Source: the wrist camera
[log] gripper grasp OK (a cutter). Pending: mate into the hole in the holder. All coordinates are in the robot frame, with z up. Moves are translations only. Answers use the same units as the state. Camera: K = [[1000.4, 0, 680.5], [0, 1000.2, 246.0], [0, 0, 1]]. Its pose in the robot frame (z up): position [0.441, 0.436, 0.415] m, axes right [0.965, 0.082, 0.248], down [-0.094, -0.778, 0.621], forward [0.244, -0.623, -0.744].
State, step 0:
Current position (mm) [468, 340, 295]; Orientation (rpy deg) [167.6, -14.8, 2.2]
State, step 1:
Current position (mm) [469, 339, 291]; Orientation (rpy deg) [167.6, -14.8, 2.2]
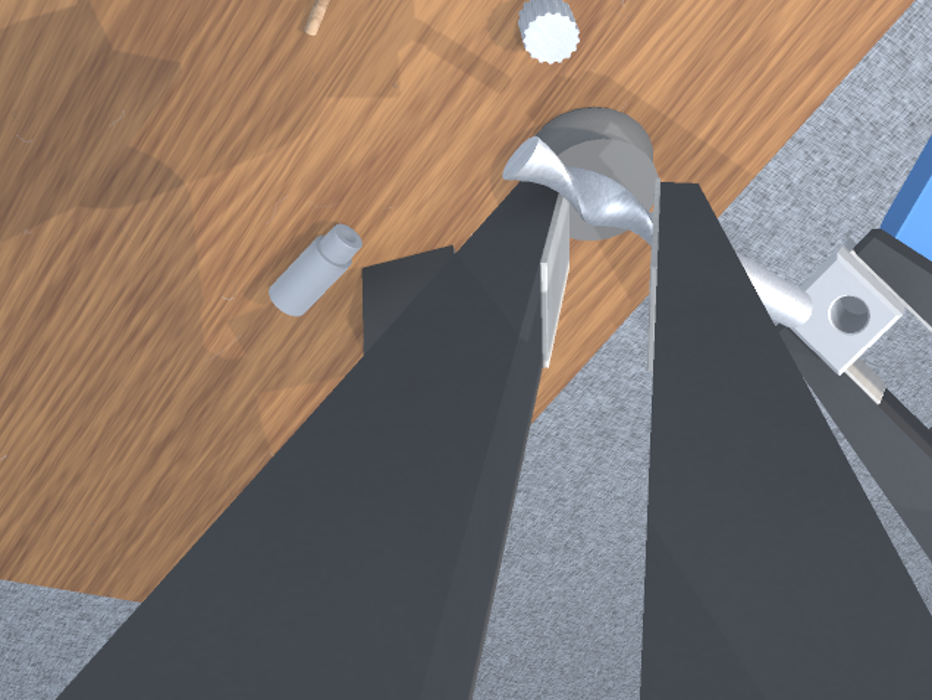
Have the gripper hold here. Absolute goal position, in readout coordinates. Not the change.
[469, 339, 291]
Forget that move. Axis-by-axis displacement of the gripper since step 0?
[1, -1, -4]
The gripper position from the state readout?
[469, 339, 291]
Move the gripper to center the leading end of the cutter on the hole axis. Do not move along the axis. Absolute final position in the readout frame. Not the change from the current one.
[475, 335, 298]
